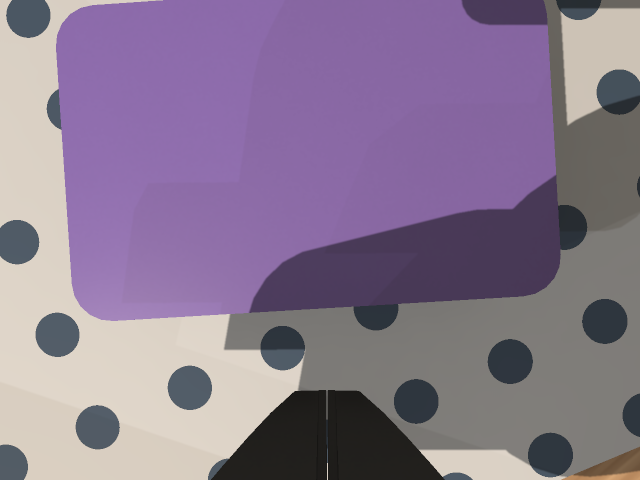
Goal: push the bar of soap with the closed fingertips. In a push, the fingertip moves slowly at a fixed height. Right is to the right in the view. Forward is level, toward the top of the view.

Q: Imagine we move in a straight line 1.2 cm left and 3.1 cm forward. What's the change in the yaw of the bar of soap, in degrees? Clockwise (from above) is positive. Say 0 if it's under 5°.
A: 9

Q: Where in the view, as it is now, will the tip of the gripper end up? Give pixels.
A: (267, 245)

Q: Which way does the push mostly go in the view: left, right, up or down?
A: up

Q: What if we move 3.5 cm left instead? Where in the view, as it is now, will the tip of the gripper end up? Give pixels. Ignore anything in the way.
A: (159, 397)
